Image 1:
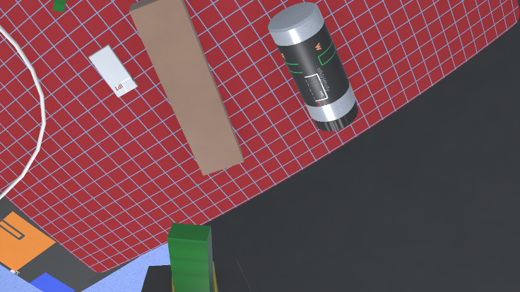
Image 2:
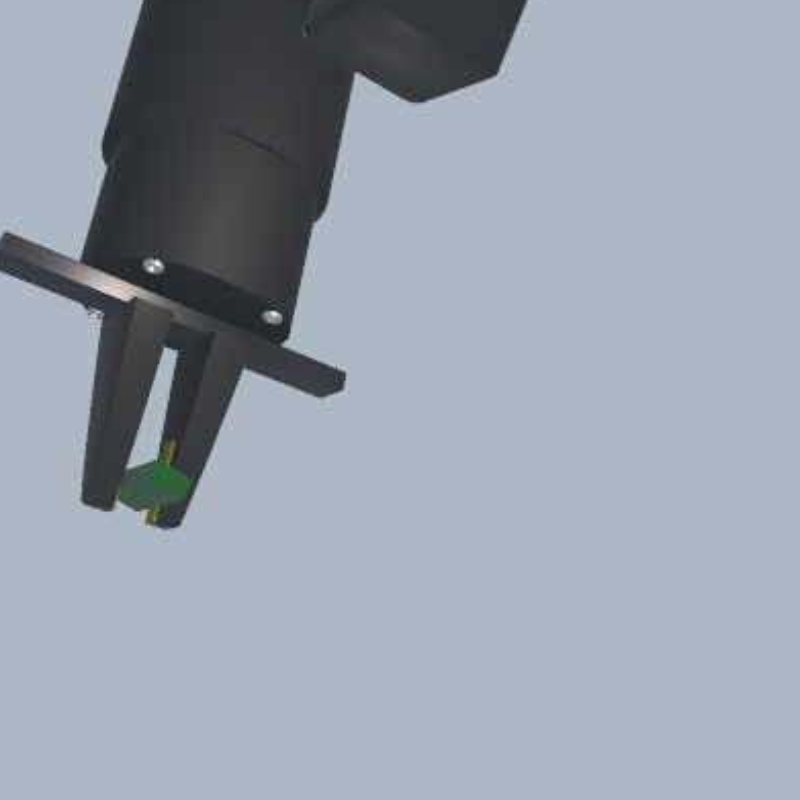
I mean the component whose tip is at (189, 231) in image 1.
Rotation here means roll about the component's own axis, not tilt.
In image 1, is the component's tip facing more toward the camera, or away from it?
Toward

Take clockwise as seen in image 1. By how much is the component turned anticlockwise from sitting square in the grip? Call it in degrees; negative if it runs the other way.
-15
